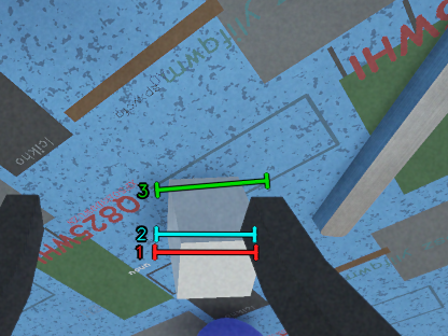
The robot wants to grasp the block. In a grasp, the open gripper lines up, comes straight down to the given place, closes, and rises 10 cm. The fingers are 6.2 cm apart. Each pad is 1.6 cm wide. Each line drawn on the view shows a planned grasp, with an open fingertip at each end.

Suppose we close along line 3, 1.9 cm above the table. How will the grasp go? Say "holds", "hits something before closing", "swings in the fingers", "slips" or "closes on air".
closes on air
